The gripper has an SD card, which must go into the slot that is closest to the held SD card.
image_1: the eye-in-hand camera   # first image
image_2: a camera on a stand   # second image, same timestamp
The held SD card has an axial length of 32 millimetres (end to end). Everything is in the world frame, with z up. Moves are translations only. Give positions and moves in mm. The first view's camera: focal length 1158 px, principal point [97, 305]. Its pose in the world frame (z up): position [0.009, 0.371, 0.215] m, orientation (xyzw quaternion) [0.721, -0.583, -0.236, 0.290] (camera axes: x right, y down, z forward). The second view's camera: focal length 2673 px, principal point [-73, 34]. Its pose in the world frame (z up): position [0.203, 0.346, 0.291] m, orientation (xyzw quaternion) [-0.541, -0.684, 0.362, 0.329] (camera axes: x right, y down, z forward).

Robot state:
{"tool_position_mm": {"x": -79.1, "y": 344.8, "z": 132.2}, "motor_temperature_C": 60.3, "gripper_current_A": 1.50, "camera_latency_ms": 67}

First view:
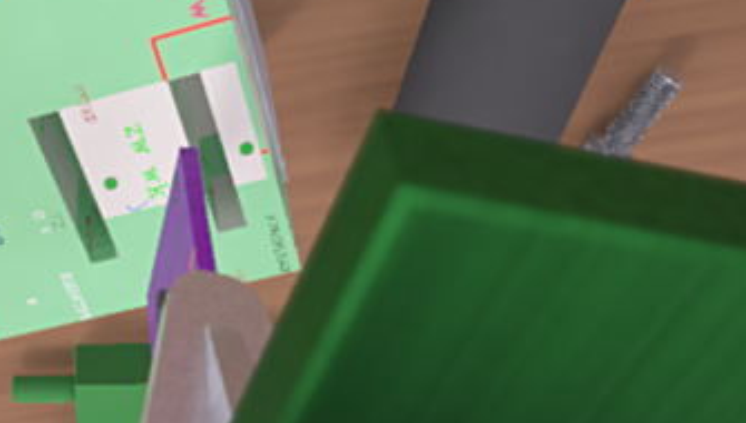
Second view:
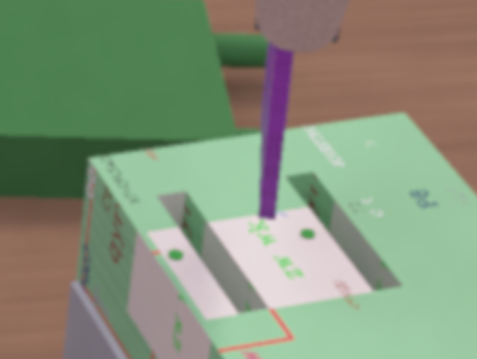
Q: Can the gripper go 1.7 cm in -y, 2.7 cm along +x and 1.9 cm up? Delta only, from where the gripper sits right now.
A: {"x": 27.0, "y": -17.0, "z": 19.0}

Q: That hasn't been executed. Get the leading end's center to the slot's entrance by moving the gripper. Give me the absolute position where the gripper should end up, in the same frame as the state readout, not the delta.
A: {"x": -77.4, "y": 339.3, "z": 119.0}
